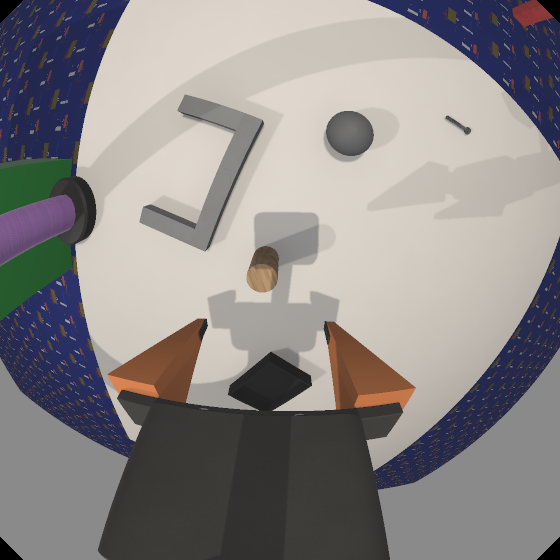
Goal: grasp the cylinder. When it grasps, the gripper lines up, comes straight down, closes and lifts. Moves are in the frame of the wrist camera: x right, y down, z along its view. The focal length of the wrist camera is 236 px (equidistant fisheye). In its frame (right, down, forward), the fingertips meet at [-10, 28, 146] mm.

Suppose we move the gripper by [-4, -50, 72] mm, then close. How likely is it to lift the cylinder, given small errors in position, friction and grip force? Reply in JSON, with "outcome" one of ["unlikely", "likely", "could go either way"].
{"outcome": "could go either way"}

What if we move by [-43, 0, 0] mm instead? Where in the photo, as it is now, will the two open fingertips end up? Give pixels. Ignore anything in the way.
[150, 319] and [255, 325]

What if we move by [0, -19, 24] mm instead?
[216, 290] and [318, 292]
